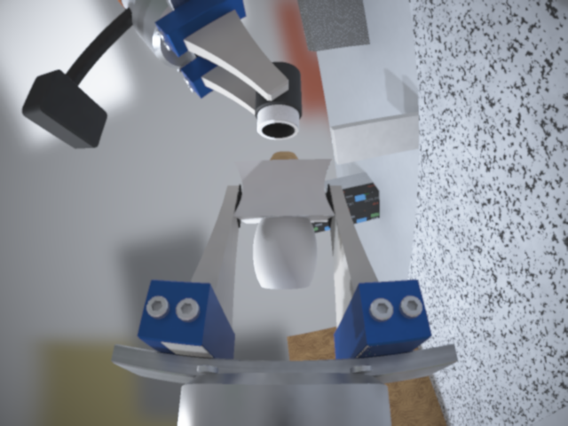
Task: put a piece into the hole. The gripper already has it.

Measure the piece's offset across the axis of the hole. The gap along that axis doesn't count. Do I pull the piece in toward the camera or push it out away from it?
Pull it in toward the camera, 3.5 mm.
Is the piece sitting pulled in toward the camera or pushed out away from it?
Pushed out away from the camera, 3.5 mm.
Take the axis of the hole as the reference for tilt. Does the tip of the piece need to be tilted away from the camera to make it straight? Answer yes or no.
yes
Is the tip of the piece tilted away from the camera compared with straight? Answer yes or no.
no
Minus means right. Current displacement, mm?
-2.6 mm
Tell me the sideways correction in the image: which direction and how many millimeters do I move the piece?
Left, 2.6 mm
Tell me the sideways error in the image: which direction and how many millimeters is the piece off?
Right, 2.6 mm
